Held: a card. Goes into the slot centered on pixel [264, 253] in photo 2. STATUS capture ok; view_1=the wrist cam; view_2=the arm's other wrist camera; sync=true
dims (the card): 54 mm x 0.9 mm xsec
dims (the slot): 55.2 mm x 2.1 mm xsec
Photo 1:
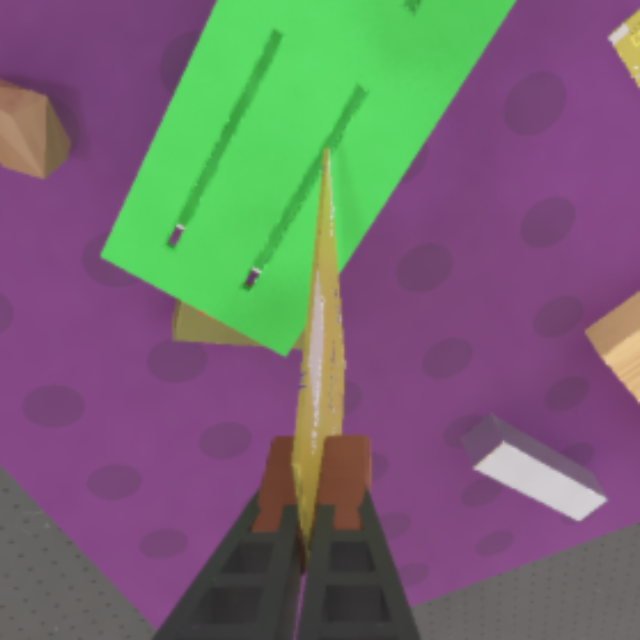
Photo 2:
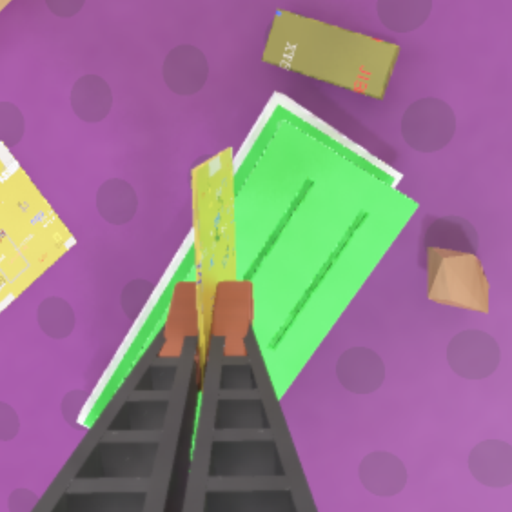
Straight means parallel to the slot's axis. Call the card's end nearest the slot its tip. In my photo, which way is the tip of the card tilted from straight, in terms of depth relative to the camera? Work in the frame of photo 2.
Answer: Away from the camera
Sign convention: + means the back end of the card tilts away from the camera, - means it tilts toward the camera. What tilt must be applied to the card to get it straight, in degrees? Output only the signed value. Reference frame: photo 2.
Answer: +9
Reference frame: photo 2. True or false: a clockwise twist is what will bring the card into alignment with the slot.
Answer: True
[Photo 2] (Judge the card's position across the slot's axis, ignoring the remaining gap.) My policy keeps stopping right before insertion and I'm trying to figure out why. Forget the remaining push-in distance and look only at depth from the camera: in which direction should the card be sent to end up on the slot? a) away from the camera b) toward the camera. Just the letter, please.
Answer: a
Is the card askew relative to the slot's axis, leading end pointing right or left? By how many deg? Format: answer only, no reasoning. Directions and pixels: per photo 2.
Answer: 3° right
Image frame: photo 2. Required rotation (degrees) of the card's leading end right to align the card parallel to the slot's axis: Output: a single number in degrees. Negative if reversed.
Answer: -3
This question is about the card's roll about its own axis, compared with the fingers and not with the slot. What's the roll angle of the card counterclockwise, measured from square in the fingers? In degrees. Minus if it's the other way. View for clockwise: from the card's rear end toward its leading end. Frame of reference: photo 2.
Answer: 0
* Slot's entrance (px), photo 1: [299, 196]
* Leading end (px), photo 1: [335, 265]
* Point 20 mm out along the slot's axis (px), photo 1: [286, 232]
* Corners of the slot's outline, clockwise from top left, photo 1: [357, 87], [366, 92], [249, 291], [241, 287]
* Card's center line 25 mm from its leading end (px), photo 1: [330, 336]
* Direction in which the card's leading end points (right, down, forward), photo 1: [0.00, -0.69, 0.72]
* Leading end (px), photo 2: [233, 241]
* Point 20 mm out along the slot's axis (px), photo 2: [266, 276]
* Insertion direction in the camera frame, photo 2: [-0.03, -0.37, 0.93]
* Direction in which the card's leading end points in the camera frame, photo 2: [0.02, -0.23, 0.97]
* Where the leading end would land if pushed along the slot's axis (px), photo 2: [234, 225]
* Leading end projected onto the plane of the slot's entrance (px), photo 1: [342, 237]
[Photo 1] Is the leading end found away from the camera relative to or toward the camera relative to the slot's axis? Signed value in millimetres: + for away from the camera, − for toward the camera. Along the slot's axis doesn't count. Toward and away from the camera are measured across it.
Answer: +6.0
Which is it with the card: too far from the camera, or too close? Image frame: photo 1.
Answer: Too far from the camera, 6.0 mm.
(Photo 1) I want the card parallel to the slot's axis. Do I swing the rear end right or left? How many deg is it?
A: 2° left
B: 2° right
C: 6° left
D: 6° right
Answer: C
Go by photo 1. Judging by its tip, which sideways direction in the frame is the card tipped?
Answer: Left
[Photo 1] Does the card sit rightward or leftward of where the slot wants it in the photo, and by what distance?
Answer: Rightward, 11.8 mm
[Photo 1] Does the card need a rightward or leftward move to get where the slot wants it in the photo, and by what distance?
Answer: Leftward, 11.8 mm
